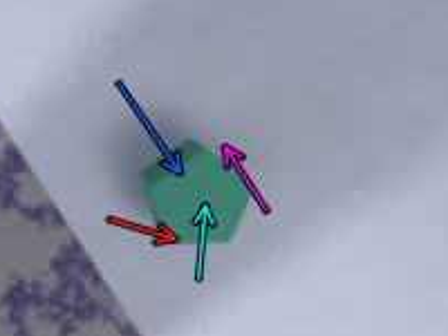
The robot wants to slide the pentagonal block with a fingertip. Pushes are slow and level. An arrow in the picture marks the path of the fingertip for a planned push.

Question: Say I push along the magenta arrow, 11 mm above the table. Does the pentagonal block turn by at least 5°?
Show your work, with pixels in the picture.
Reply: The push goes from (266, 210) to (225, 147).
In the picture, it goes mostly up.
The center of mass is at (193, 194).
The push's line passes right of the center of mass.
Pushing up, right of the center of mass, turns it counterclockwise.
Answer: Yes.
